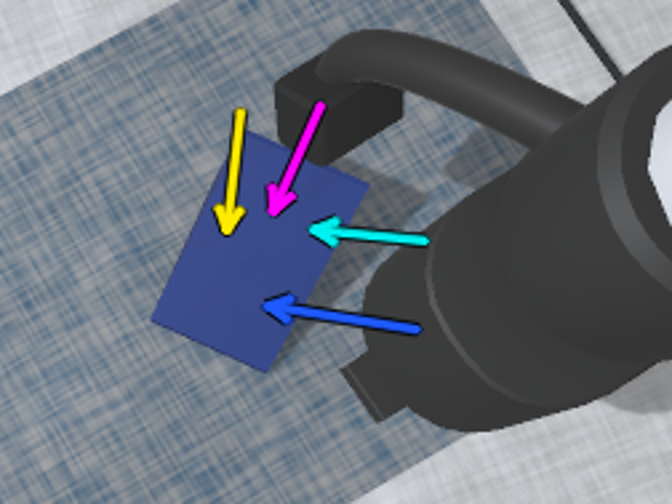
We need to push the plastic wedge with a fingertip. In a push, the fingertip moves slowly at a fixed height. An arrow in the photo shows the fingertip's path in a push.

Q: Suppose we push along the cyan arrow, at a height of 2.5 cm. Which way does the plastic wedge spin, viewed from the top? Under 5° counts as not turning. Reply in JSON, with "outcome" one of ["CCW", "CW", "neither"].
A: {"outcome": "neither"}
